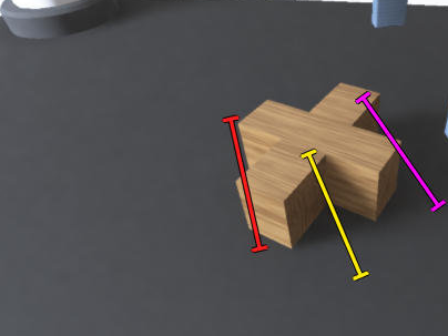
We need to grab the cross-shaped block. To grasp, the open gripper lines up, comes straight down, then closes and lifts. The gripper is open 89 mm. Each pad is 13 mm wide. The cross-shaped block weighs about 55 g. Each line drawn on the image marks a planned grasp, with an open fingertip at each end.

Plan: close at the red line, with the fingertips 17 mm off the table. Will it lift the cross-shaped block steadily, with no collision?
No.
